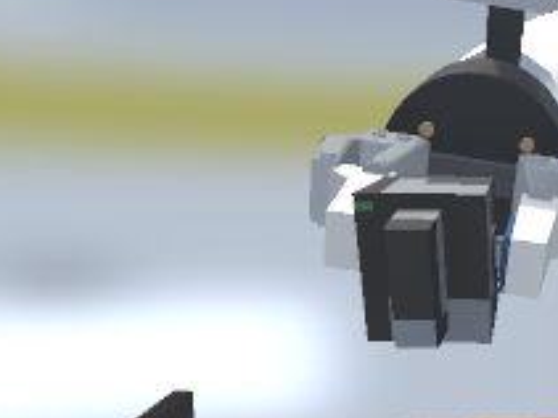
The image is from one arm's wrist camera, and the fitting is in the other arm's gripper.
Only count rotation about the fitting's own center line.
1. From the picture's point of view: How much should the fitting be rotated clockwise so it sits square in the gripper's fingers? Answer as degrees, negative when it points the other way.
9
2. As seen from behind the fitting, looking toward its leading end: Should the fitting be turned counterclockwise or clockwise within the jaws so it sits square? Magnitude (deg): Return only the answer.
9° counterclockwise
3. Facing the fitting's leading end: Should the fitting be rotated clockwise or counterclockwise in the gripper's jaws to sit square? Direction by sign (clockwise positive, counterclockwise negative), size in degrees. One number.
9
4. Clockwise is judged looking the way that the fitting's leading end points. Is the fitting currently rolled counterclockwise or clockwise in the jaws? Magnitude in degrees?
9° clockwise
